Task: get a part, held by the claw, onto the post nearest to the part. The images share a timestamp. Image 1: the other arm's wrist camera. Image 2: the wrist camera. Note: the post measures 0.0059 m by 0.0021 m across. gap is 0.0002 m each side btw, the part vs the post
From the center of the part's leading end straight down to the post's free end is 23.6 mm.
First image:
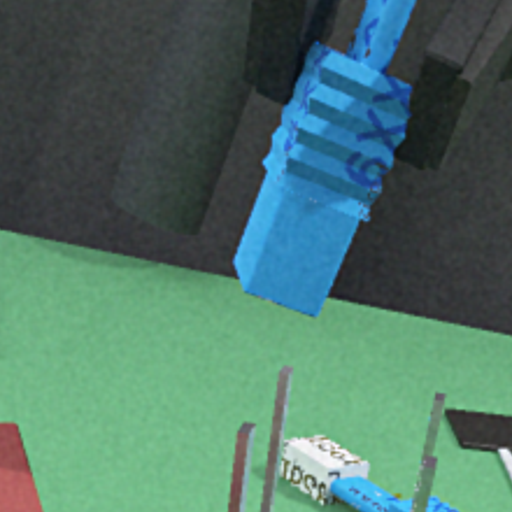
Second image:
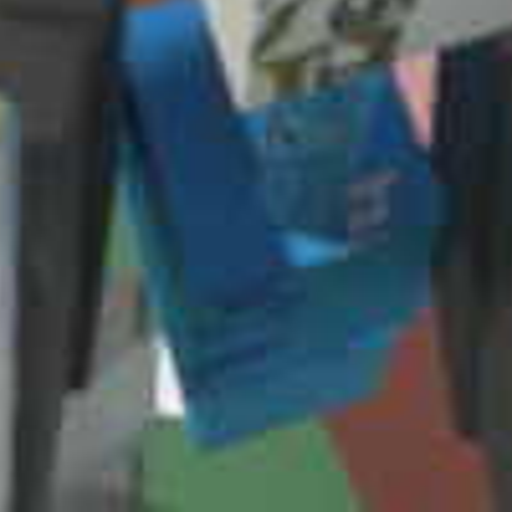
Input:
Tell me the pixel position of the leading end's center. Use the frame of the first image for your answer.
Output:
[274, 289]

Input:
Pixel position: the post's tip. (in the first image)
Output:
[246, 427]

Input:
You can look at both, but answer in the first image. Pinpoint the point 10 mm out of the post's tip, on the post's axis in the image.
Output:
[253, 370]

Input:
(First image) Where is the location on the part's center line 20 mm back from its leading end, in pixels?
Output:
[324, 165]

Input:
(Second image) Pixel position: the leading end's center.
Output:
[245, 290]

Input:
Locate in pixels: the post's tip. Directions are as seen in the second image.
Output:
[173, 368]

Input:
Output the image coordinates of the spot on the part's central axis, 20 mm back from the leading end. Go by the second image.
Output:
[261, 198]

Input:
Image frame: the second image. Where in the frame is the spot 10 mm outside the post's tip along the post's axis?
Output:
[210, 338]

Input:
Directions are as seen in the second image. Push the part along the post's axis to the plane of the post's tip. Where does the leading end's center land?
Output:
[152, 368]

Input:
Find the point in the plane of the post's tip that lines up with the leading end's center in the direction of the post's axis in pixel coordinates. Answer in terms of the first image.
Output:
[256, 429]

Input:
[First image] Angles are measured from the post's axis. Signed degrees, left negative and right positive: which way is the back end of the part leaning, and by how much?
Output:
+14.8°

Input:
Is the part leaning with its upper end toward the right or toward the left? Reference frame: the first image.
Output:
Its upper end is leaning toward the right.

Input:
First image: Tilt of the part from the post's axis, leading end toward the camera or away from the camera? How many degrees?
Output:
2.1 degrees away

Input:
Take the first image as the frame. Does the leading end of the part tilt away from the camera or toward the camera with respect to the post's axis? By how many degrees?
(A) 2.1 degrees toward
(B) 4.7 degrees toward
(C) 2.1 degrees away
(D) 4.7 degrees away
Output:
C

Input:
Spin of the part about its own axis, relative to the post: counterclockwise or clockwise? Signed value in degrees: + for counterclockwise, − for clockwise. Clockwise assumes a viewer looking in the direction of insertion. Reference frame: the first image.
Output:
19.7

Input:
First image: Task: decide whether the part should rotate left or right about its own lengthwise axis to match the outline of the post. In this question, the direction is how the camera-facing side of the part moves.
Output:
left

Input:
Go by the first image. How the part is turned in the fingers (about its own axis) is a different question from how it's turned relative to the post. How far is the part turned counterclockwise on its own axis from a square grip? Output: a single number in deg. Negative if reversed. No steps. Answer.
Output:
23.0

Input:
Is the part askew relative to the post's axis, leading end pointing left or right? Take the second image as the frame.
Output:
right

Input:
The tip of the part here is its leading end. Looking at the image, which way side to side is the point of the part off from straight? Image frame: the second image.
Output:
Right
